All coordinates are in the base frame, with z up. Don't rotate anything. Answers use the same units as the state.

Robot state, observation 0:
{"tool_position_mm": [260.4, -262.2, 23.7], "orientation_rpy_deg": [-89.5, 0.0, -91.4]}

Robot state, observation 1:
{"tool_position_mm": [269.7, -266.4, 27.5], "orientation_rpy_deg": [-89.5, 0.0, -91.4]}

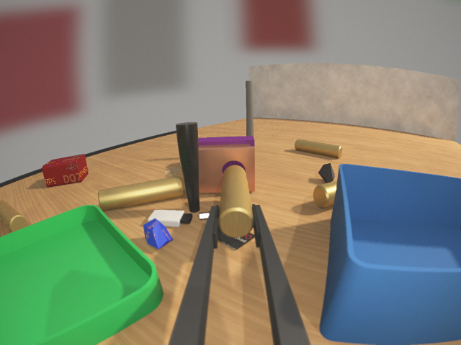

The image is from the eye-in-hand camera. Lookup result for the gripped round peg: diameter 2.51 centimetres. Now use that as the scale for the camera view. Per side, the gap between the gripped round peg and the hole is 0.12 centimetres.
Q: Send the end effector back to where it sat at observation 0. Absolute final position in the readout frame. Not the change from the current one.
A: [260.4, -262.2, 23.7]
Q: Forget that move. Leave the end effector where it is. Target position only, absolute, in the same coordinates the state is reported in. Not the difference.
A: [269.7, -266.4, 27.5]
